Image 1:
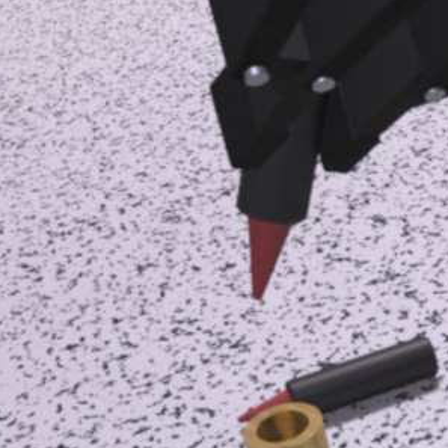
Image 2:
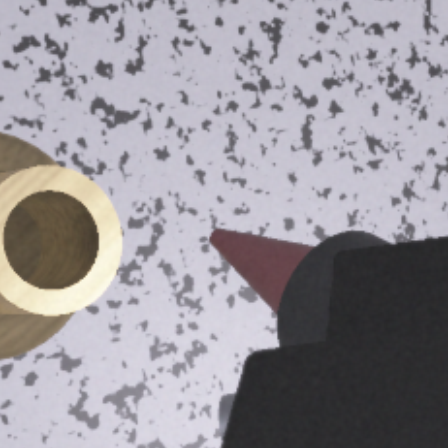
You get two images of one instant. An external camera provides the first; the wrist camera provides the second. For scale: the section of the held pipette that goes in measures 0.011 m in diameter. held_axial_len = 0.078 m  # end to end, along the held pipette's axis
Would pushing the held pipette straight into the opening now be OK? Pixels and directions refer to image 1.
No. Swing the held pipette's rear end 22° left and 8° closer to the camera, pivoting on its tip. Move the held pipette 1.7 mm left and 7.4 mm closer to the camera. Then guide it straight in.
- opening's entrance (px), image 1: (282, 426)
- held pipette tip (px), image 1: (257, 298)
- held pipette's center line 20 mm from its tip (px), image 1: (270, 217)
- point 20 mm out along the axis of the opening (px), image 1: (264, 357)
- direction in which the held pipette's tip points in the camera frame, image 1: [-0.21, 0.95, 0.25]
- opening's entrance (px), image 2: (52, 240)
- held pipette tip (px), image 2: (217, 237)
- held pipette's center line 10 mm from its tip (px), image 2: (270, 266)
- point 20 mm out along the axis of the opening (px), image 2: (114, 235)
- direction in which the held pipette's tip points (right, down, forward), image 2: [-0.69, -0.37, 0.62]
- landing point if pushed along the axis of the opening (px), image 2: (107, 244)
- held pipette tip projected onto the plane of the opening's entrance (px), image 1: (285, 408)
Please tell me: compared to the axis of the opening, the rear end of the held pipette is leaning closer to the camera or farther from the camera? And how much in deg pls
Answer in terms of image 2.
10° farther
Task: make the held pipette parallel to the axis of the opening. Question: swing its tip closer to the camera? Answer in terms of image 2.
no
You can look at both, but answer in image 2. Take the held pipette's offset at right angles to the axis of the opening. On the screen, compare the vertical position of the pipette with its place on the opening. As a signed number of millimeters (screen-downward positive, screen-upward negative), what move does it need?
-1.1 mm
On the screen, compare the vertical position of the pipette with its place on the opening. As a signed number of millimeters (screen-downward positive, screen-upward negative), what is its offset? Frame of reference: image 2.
+1.1 mm
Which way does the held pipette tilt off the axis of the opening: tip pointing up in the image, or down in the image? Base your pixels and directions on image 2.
up
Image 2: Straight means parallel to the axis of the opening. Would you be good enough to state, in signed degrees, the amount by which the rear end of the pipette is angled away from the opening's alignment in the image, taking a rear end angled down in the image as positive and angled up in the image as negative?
+22°
